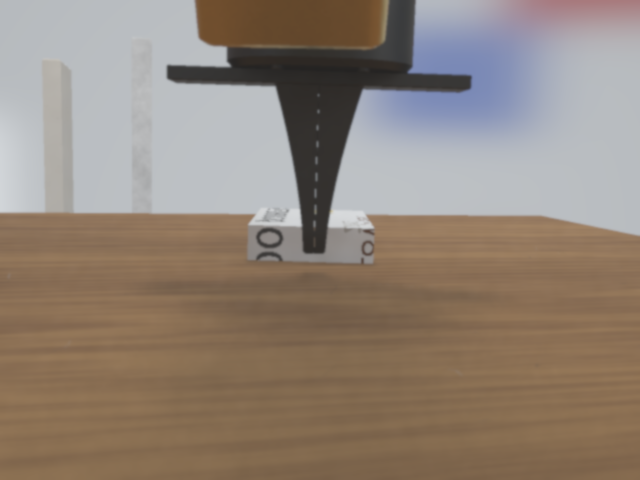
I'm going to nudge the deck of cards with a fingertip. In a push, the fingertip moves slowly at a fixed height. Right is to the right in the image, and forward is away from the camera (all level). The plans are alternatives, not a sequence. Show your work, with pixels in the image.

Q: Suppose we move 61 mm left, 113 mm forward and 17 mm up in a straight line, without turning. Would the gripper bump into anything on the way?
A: Path of the gripper's tip: [313, 253] to [214, 191]
Height above the table: 8 mm to 25 mm
After 27 mm, a finger hits the deck of cards at [299, 226].
Answer: Yes

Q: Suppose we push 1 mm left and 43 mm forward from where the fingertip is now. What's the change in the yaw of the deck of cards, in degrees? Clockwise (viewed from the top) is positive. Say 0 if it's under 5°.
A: Center of mass: [311, 232]
Path: [313, 253] to [313, 239]
Looking along the push, its line passes 1 mm right of the center of mass.
That leaves almost no lever to turn it.
Answer: 0

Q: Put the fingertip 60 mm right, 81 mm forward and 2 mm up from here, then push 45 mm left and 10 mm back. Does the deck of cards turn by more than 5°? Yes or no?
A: Center of mass: [311, 232]
Path: [424, 230] to [343, 230]
Looking along the push, its line passes 1 mm left of the center of mass.
That leaves almost no lever to turn it.
Answer: No

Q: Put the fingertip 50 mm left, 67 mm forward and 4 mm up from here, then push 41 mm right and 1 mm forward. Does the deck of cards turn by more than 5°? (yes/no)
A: Center of mass: [311, 232]
Path: [220, 223] to [297, 225]
The line of the push goes through the center of mass.
That leaves almost no lever to turn it.
Answer: no

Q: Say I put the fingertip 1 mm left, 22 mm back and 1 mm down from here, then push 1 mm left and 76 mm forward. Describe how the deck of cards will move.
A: Center of mass: [311, 232]
Path: [310, 264] to [311, 238]
The line of the push goes through the center of mass.
That leaves almost no lever to turn it.
Answer: It slides along with almost no turn.
